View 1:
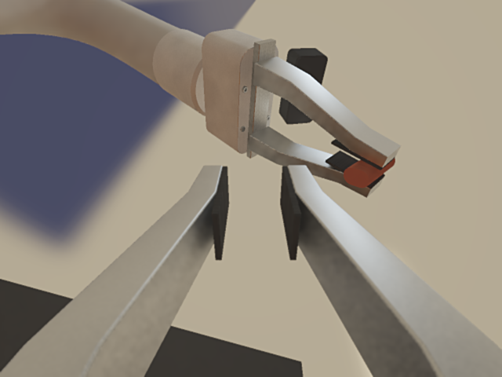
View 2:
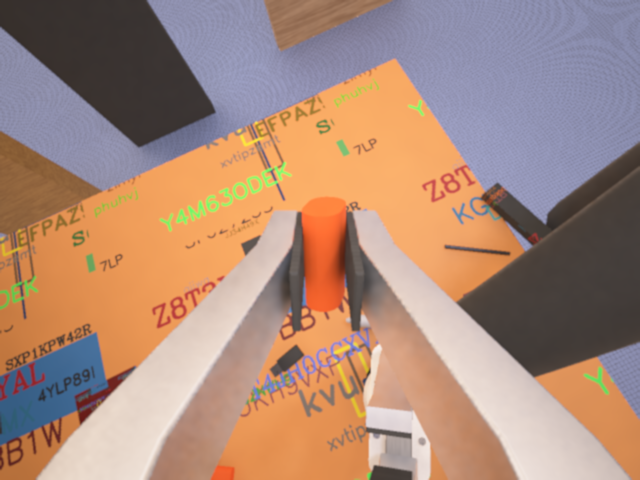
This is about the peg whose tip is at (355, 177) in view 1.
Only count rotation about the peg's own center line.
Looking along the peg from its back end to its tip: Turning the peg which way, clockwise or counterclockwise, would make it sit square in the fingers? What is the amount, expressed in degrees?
Counterclockwise, 18 degrees

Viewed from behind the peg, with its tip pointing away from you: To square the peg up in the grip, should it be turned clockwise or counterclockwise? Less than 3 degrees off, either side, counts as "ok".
Counterclockwise
